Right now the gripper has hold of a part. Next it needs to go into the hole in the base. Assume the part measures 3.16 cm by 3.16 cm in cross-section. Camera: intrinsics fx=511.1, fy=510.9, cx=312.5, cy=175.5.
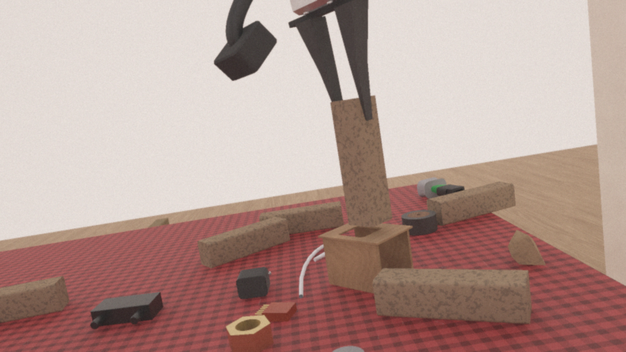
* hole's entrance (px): (360, 231)
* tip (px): (370, 221)
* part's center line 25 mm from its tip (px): (366, 195)
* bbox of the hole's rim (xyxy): [337, 225, 383, 237]
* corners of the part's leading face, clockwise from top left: (347, 224), (368, 215), (394, 218), (372, 227)
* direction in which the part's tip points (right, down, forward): [0.16, 0.98, 0.15]
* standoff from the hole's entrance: 11.9 mm
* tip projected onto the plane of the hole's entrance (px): (372, 233)
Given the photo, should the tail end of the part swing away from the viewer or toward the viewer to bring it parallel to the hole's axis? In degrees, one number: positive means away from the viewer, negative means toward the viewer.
0
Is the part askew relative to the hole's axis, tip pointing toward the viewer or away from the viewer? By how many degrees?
0°
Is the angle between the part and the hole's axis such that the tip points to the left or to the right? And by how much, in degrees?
0°
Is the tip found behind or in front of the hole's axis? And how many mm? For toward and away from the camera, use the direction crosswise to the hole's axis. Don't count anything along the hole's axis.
Unclear from this view: somewhere between 16.0 mm in front and 0.0 mm. A closer look or another angle would help.
